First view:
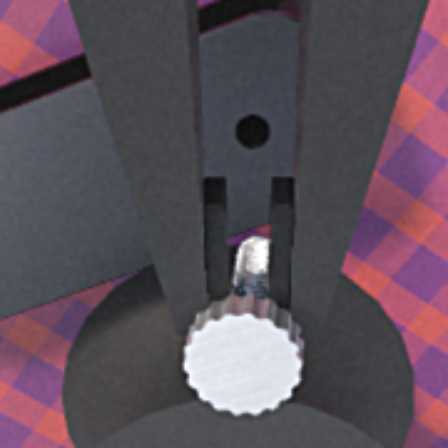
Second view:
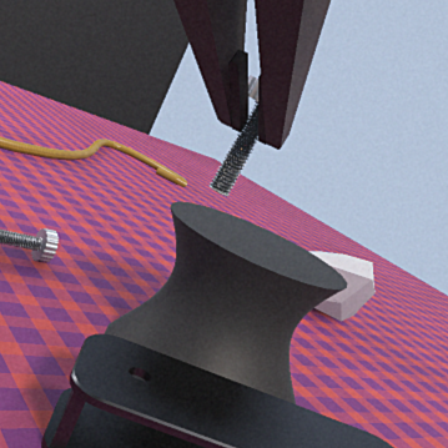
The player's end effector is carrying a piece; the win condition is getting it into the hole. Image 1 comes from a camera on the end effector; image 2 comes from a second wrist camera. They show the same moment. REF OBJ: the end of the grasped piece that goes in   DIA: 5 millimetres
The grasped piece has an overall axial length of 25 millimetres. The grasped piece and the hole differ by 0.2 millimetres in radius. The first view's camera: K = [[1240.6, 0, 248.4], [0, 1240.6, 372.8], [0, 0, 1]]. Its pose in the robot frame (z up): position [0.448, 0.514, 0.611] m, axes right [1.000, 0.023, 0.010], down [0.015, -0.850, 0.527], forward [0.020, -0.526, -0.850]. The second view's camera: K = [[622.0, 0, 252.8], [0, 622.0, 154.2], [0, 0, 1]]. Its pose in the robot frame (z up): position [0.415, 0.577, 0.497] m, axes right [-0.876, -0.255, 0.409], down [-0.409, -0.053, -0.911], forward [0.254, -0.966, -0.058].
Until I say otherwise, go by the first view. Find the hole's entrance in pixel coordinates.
(252, 131)
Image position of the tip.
(258, 255)
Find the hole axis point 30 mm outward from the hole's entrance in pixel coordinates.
(255, 215)
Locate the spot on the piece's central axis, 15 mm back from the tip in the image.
(249, 316)
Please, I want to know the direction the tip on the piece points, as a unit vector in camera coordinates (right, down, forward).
[0.07, -0.52, 0.85]
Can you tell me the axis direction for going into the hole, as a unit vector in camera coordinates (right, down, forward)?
[-0.01, -0.53, 0.85]
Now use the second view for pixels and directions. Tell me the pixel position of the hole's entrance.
(139, 374)
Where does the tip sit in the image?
(218, 191)
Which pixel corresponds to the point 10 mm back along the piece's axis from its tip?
(240, 150)
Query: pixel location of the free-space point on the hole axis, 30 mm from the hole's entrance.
(194, 253)
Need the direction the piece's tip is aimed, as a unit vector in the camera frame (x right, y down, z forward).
[-0.48, 0.87, 0.08]
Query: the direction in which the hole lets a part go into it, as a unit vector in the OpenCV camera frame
[-0.41, 0.91, 0.06]
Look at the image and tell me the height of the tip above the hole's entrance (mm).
45
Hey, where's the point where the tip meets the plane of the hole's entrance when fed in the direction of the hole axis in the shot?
(135, 375)
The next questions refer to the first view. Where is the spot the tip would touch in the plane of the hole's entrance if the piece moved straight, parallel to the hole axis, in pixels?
(254, 120)
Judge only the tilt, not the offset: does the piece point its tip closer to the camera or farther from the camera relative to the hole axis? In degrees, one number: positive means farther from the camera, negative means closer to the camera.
0
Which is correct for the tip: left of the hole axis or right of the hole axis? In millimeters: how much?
0 mm
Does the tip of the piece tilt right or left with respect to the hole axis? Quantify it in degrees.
5° right
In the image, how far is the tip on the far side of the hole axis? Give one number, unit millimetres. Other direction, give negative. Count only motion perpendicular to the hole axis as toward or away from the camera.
-2
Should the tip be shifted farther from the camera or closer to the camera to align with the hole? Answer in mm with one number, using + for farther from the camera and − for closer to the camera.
+2
